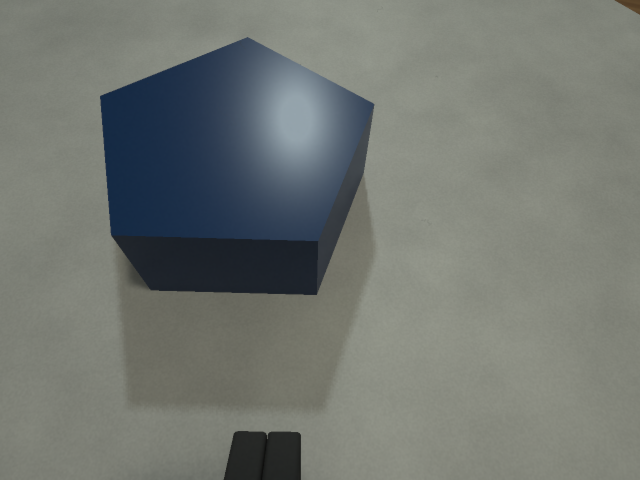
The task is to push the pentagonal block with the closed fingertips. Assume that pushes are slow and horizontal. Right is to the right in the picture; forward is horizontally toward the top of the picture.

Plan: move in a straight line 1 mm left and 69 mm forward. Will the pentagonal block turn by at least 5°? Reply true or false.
true

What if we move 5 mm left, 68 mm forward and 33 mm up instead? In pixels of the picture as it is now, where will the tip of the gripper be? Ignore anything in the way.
(252, 146)

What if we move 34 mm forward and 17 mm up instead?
(270, 299)
